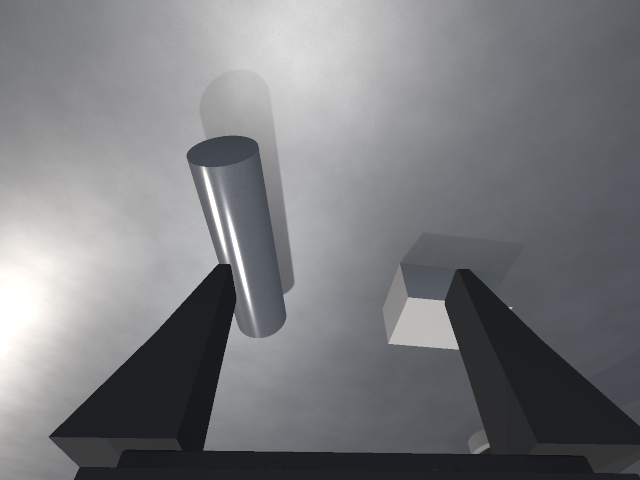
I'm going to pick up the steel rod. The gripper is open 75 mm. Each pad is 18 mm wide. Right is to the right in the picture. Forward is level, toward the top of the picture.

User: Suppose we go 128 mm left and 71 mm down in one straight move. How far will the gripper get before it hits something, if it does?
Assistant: All the way
